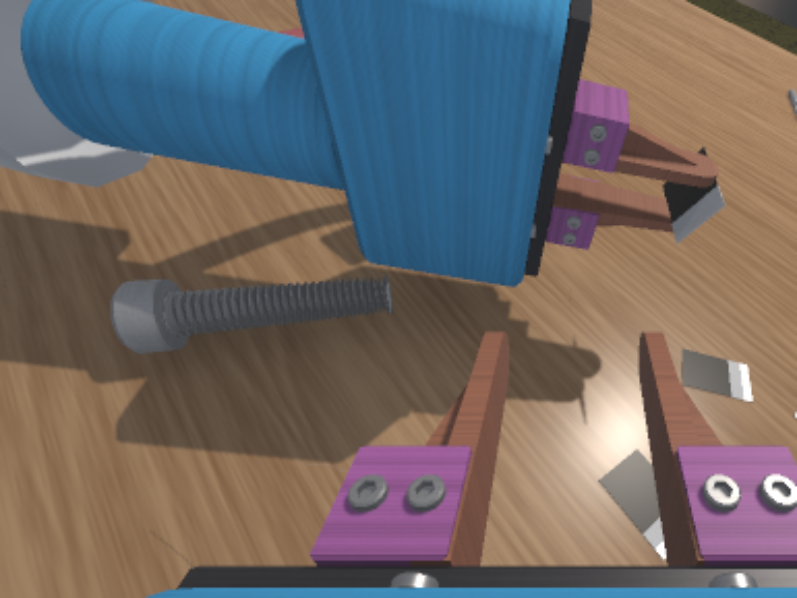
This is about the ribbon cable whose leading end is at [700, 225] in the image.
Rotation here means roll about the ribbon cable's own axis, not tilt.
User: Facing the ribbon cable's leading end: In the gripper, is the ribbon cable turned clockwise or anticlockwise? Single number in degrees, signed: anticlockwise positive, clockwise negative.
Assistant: -25
